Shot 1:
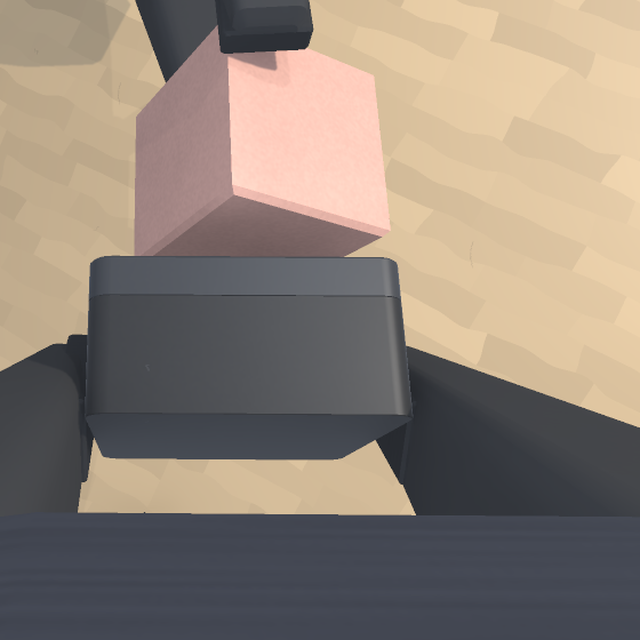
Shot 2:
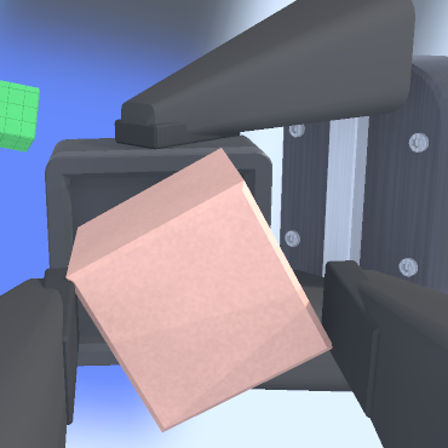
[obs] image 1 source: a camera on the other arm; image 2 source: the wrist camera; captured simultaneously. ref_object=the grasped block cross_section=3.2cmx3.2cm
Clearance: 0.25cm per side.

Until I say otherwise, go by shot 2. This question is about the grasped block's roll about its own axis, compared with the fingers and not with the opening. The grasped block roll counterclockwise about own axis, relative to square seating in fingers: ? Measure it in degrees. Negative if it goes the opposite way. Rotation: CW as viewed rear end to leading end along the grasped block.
28.4

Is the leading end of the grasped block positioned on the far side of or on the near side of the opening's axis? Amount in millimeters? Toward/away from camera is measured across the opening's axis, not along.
3.1 mm to the near side

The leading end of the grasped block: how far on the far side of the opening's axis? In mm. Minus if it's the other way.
-3.1

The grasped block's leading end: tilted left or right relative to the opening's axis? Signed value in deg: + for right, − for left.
1.2

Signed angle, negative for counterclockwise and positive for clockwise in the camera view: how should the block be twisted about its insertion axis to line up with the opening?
28.4°

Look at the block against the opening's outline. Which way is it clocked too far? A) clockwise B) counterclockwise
B

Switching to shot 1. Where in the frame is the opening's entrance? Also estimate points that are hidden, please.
(229, 307)

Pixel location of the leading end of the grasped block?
(256, 251)

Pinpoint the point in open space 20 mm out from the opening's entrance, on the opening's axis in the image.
(227, 206)

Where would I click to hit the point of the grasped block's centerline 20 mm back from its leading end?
(252, 152)

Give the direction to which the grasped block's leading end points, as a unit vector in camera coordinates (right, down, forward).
[-0.01, 0.95, -0.32]

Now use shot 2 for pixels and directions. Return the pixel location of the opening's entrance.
(159, 263)

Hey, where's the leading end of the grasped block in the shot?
(187, 255)

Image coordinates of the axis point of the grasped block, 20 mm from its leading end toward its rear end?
(195, 288)

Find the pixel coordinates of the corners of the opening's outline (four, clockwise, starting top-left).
(68, 180), (248, 175), (245, 342), (75, 346)

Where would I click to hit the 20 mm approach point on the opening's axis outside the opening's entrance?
(165, 295)

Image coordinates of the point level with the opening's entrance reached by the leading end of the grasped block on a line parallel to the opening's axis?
(183, 243)

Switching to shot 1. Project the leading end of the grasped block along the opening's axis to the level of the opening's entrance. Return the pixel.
(258, 297)
